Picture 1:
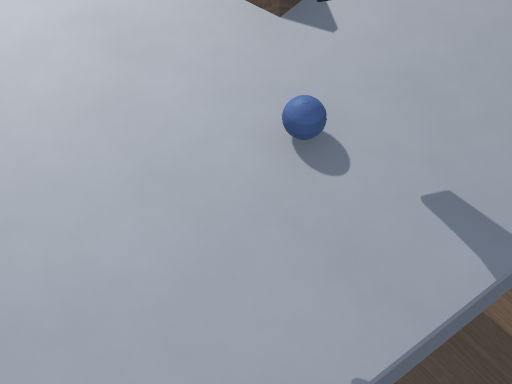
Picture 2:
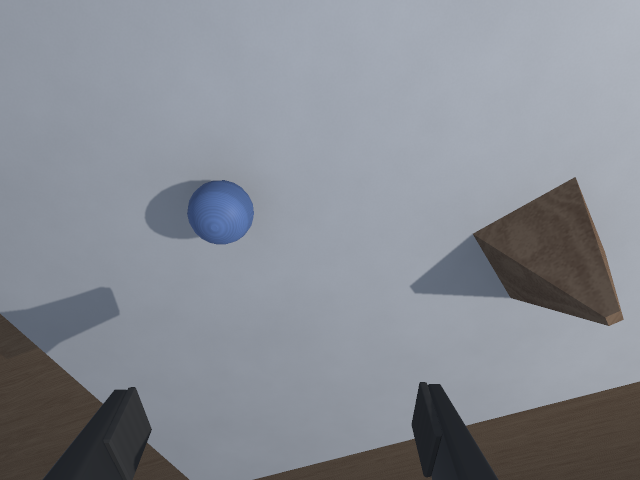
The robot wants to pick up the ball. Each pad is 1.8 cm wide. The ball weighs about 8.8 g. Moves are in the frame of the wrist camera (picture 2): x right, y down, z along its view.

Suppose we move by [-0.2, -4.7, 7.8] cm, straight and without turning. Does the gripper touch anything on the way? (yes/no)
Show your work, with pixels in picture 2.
Path of the gripper's tip: [280, 405] to [294, 234]
Height above the table: 11.3 cm to 2.1 cm
After 8.4 cm, a finger hits the ball at [210, 228].
Answer: yes
